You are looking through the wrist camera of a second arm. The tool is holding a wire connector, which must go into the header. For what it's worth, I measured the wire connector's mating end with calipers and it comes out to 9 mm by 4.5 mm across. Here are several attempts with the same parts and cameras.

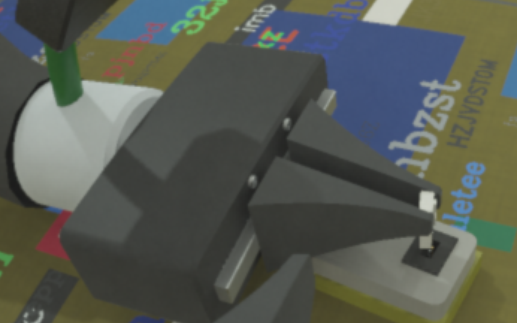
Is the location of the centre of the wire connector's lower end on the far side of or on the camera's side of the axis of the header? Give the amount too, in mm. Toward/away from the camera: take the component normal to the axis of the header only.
far side, 0.9 mm

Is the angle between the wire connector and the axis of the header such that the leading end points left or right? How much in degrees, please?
0°

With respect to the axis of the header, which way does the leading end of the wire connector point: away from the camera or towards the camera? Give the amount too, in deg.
0°

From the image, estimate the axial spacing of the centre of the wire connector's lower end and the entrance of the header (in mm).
4.2 mm

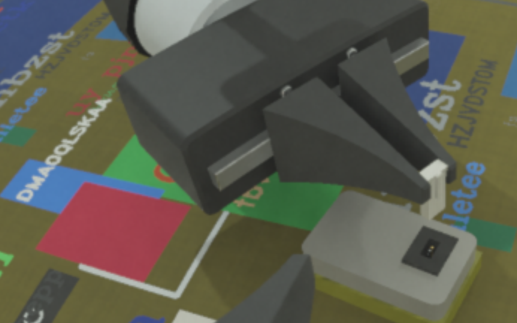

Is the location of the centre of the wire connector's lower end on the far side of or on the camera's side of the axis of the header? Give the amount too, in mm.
far side, 1.2 mm

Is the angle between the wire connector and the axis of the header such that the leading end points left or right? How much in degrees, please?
right, 1°

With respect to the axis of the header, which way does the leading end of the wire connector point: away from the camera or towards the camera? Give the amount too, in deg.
away, 2°

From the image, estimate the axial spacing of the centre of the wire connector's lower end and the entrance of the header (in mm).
21.4 mm

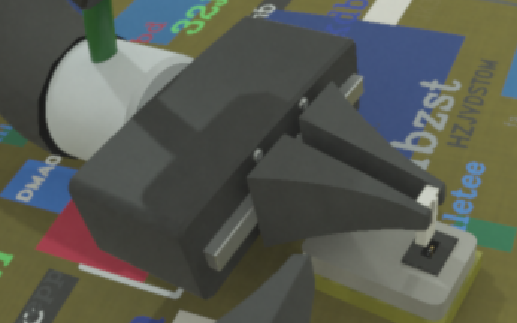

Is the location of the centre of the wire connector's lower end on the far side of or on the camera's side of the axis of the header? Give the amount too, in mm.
camera's side, 1.6 mm

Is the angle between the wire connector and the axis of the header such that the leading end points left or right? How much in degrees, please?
left, 2°

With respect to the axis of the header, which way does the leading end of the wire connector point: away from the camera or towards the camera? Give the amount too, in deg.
towards, 3°

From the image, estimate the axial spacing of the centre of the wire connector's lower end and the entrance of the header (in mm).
8.7 mm

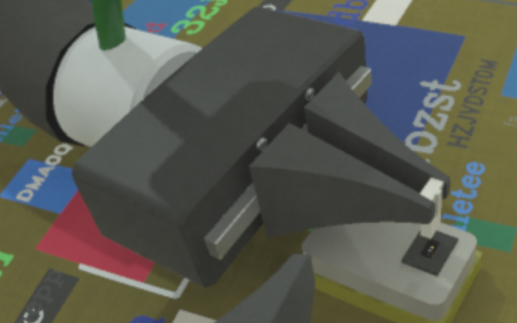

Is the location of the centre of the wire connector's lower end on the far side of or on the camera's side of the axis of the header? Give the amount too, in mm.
0.0 mm

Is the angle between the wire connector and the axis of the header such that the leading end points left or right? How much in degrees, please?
0°

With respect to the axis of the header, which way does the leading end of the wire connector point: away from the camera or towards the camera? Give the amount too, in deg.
0°

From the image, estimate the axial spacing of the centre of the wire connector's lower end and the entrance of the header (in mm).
12.0 mm
